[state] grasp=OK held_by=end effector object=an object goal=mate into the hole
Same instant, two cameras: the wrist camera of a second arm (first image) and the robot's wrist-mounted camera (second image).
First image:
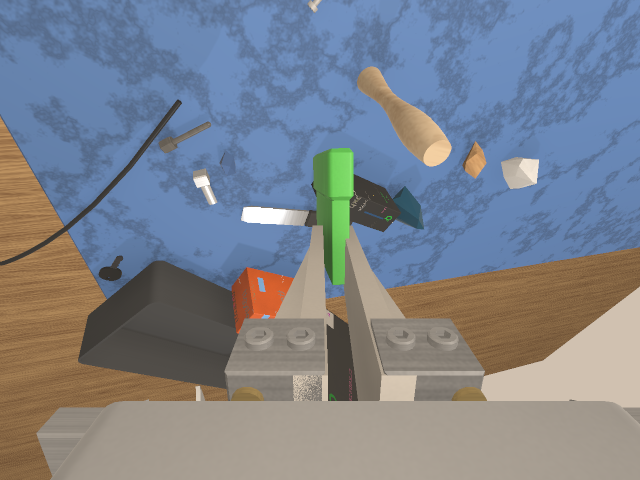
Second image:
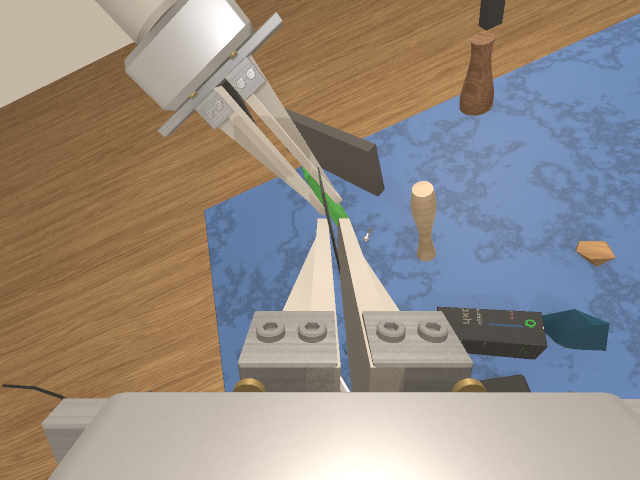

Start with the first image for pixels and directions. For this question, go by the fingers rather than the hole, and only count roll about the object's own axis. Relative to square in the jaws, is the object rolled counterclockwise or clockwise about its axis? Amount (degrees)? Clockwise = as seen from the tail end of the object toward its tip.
Counterclockwise, 13°
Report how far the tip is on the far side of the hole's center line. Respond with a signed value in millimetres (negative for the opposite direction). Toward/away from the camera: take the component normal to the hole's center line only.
-9
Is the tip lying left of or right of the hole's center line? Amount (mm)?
Right, 2 mm
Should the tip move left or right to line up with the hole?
Left
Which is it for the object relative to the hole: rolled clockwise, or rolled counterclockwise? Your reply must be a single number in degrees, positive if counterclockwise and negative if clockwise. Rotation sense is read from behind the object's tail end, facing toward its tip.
-21
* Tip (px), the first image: [334, 314]
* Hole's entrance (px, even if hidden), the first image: [330, 264]
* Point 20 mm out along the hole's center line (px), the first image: [330, 301]
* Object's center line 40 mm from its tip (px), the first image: [334, 387]
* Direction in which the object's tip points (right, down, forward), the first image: [-0.01, -0.98, -0.18]
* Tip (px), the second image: [327, 206]
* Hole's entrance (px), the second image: [331, 209]
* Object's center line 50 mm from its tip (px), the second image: [331, 228]
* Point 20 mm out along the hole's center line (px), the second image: [333, 216]
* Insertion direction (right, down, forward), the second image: [-0.05, -0.35, 0.94]
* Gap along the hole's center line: 23 mm
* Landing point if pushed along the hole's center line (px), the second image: [324, 198]
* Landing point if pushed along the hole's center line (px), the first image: [334, 270]
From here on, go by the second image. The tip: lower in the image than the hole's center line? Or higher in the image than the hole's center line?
Higher
